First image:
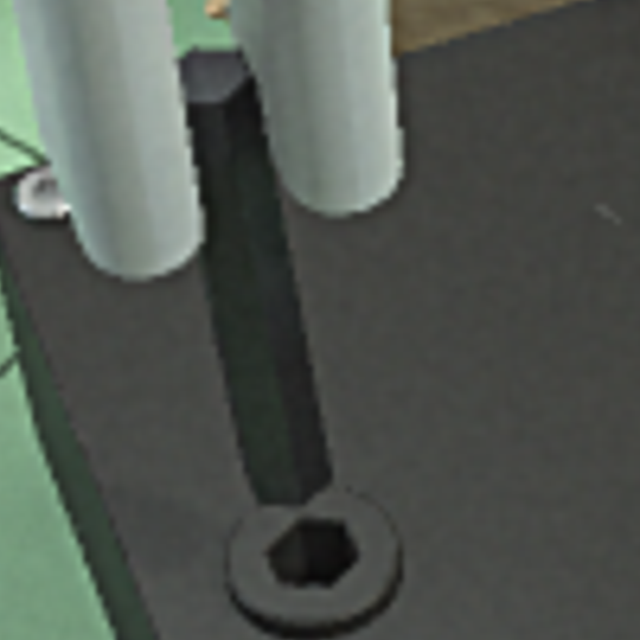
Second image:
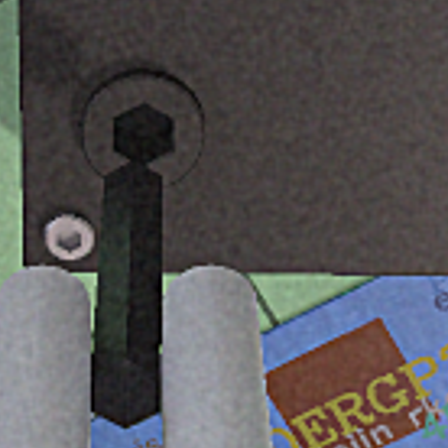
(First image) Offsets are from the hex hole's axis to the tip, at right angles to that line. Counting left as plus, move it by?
-1 mm

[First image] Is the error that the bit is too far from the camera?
No

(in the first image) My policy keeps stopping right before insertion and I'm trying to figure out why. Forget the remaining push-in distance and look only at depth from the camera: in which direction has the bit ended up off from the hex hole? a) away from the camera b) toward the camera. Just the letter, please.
b
